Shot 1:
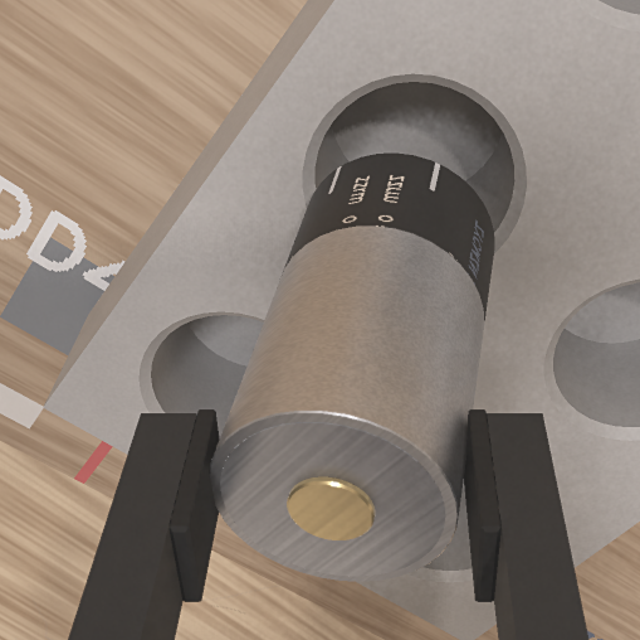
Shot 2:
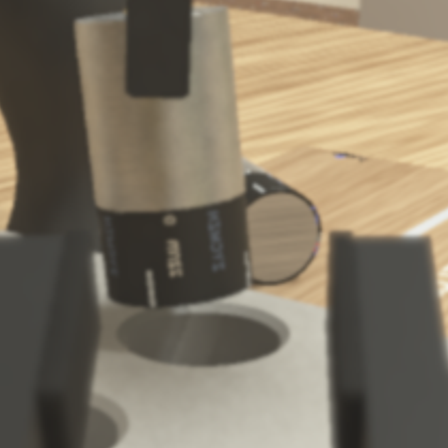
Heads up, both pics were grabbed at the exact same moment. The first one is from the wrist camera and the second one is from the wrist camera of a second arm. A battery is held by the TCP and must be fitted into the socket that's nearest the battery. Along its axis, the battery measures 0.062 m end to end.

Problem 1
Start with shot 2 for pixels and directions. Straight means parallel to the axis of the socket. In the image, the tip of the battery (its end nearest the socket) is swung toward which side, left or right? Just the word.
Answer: right
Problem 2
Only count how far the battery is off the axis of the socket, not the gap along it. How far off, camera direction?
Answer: 2 mm too far from the camera.
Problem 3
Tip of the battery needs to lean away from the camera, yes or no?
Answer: Yes
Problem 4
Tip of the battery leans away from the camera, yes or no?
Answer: No
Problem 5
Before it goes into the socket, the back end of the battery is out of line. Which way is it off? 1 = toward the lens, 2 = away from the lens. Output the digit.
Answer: 2
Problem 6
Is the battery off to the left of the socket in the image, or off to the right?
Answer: It's off to the left.
